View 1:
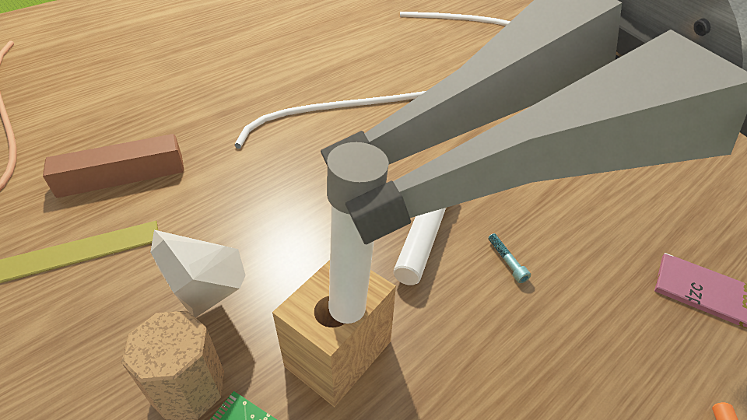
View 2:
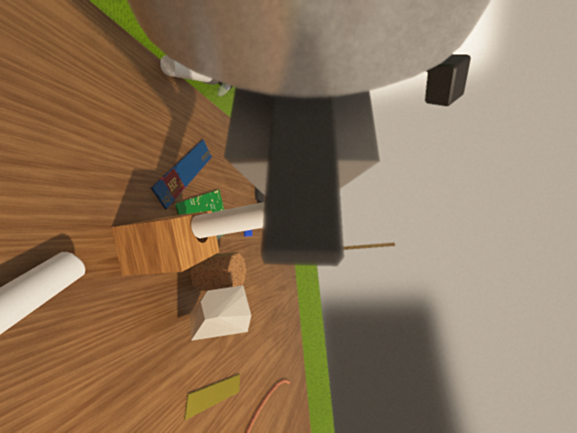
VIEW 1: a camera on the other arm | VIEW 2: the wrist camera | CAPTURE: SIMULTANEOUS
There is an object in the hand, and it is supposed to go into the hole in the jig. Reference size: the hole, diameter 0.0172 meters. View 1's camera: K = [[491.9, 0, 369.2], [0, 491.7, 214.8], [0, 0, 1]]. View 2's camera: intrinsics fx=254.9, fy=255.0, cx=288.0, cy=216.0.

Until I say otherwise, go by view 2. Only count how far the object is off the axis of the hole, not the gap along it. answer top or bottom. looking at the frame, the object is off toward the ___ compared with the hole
top
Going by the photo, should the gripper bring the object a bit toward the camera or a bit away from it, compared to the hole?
A bit away from the camera, 5.1 mm.
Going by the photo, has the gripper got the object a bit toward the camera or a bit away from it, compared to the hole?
A bit toward the camera, 5.1 mm.
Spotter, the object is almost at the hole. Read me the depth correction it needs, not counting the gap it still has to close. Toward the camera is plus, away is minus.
-5.1 mm
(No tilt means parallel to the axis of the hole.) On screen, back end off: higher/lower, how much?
Higher, 3°
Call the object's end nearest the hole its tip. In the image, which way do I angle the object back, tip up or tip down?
Tip up
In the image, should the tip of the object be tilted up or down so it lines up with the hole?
up
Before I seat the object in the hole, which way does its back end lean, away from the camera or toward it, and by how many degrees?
Toward the camera, by 2 degrees.
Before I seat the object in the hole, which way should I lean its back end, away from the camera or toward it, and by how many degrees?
Away from the camera, by 2 degrees.
